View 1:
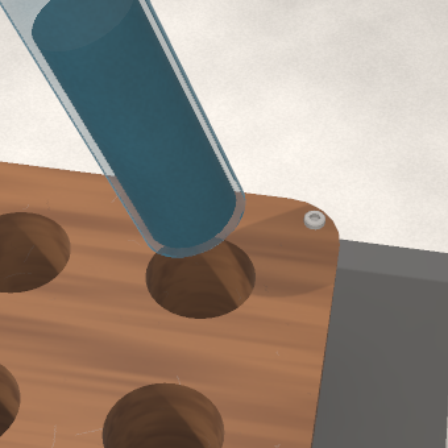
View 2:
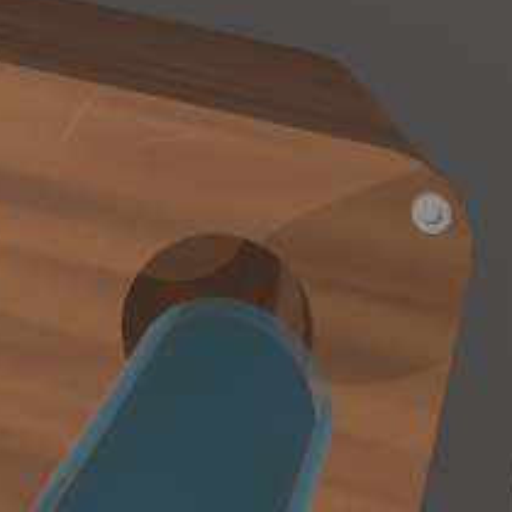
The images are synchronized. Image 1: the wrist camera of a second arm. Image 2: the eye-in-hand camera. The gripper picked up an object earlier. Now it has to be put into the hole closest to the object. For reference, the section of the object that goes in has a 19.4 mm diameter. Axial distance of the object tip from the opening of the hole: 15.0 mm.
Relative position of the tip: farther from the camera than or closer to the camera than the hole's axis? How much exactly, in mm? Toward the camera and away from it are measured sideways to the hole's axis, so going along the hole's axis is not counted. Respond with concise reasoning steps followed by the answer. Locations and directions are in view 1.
View 1: tip at (195, 218), hole at (200, 276)
View 2: tip at (232, 394), hole at (216, 329)
Let g be the gap along the axis, d the offset away from view 1's camera, and s the offset to the right in view 1
s ≈ -0.8 mm
In view 1 it looks 10.1 mm out along the axis: 0.66 g + 0.75 d = 10.1
In view 2 it looks 5.8 mm out along the axis: 0.43 g - 0.85 d + 0.3 s = 5.8
Solving: g = 14.8 mm, d = 0.4 mm
Final answer: Farther, 0.4 mm

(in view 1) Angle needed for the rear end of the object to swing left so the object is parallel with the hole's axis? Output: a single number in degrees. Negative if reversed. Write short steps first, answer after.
Tip at (195, 218)
30 mm back along its center line: (126, 92)
If it were straight, that would be at (193, 83)
The difference has a component of 68.2 px left
At about 6.41 px/mm, that's 68.2 / 6.41 = 10.6 mm
Its rear end leans asin(10.6 / 30) = 21° that way, so its tip points right
Final answer: -21

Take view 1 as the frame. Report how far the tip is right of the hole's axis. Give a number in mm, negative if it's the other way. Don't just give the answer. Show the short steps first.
Tip at (195, 218), hole at (200, 276)
Gap along the axis ≈ 15.0 mm
Pushed straight in, it lands at (196, 274)
Its miss has a component of 4.1 px left
Scale that way ≈ 5.37 px/mm
Offset = 4.1 / 5.37 = 0.8 mm
Final answer: -0.8

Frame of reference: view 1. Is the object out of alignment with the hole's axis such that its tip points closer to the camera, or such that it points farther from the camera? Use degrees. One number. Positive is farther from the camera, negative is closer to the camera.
-1
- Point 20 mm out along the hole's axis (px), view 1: (199, 199)
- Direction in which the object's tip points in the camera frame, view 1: [0.34, 0.57, 0.75]
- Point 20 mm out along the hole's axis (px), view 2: (249, 425)
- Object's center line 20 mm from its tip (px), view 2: (184, 495)
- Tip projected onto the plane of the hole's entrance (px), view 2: (209, 325)

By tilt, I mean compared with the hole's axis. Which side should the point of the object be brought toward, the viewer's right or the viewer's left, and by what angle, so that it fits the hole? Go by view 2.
The viewer's left, 19°

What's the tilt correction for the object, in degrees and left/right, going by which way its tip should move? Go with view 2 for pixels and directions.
19° left

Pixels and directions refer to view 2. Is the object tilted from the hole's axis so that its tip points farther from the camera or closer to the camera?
Farther

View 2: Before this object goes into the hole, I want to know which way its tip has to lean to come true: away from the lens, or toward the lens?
Toward the lens
